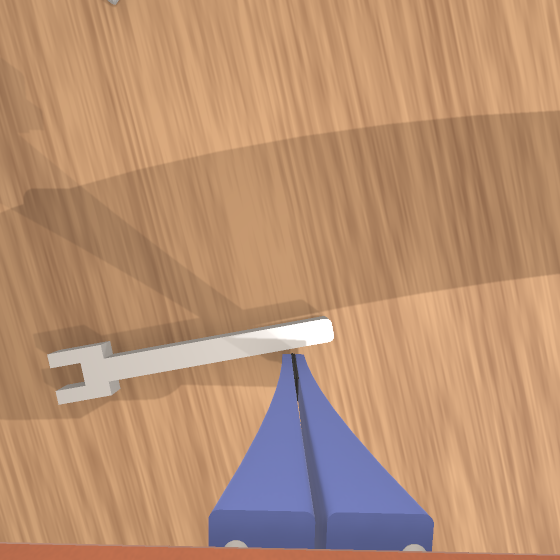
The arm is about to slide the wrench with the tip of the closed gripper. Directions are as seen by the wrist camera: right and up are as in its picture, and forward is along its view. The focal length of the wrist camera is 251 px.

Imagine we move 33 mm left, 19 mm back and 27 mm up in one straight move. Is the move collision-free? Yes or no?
No
